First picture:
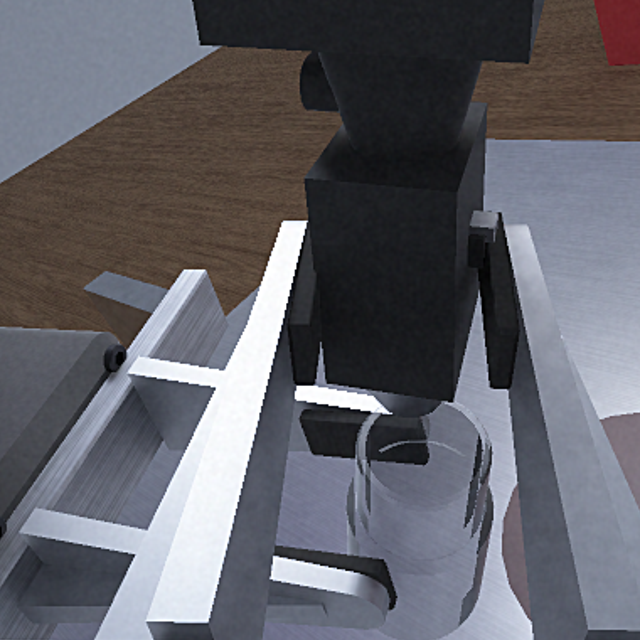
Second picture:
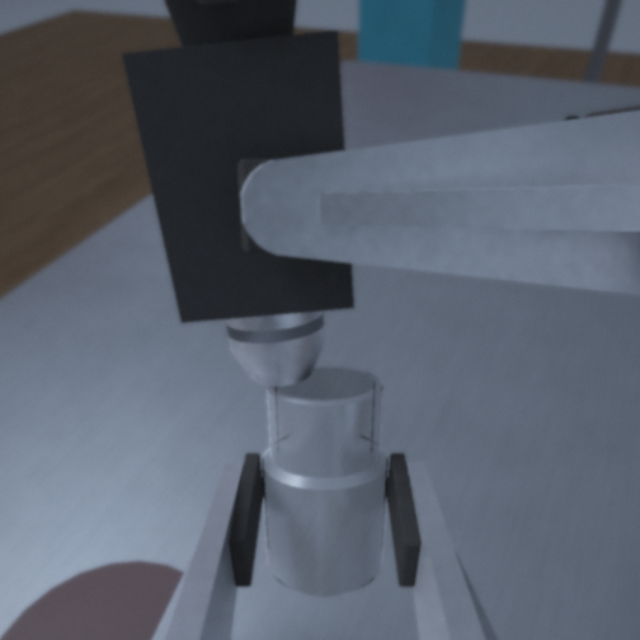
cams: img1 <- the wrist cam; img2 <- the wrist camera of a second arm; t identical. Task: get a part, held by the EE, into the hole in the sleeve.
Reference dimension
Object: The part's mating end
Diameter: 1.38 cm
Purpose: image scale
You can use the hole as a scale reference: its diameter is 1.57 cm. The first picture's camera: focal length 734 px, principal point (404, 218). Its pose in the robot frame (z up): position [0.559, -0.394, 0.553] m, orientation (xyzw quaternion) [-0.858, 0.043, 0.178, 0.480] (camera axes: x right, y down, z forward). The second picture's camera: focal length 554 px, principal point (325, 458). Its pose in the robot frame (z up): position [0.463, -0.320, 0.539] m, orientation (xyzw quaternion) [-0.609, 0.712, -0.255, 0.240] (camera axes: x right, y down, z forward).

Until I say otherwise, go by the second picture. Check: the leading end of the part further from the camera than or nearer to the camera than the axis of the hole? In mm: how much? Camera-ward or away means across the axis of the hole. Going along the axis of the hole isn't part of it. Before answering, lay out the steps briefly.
The second picture: leading end at (282, 374), hole at (325, 382)
The first picture: leading end at (410, 393), hole at (424, 446)
Let g be the gap along the axis, d the offset away from the second picture's camera, and s the offset to the right in the second picture
s ≈ -6.5 mm
In the second picture it looks 1.2 mm out along the axis: 0.95 g + 0.32 d + 0.01 s = 1.2
In the first picture it looks -2.4 mm across the axis (right is positive): 1.0 d - 0.1 s = -2.4
Solving: g = 2.4 mm, d = -3.0 mm
=> nearer, 3.0 mm
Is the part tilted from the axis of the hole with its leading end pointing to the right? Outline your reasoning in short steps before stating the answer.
Leading end at (282, 374)
30 mm back along its center line: (251, 144)
If it were straight, that would be at (274, 143)
The difference has a component of 21.6 px to the left
At about 8.09 px/mm, that's 21.6 / 8.09 = 2.7 mm
Its rear end leans asin(2.7 / 30) = 5° that way, so its leading end points to the right
=> yes
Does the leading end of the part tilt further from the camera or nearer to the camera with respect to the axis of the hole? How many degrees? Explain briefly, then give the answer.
If it were straight, the part would be seen about 72° from end-on
It's seen about 69° from end-on
Its rear end leans 72 - 69 = 3° nearer to the camera, so its leading end points further from the camera
=> further, 3 degrees
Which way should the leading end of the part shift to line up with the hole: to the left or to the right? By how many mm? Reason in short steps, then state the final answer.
Leading end at (282, 374), hole at (325, 382)
Gap along the axis ≈ 2.4 mm
Pushed straight in, it lands at (282, 389)
Its miss has a component of 42.3 px to the left
Scale that way ≈ 6.49 px/mm
Offset = 42.3 / 6.49 = 6.5 mm
=> right, 6.5 mm
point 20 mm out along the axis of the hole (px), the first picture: (431, 343)
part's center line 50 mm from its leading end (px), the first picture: (401, 42)
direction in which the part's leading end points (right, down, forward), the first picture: [0.02, 0.85, 0.53]
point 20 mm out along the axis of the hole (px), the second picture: (325, 246)
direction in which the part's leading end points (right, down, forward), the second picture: [0.09, 0.86, 0.50]
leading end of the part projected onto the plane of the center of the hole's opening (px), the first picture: (410, 404)
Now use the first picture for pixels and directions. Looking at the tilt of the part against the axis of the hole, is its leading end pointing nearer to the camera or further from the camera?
nearer
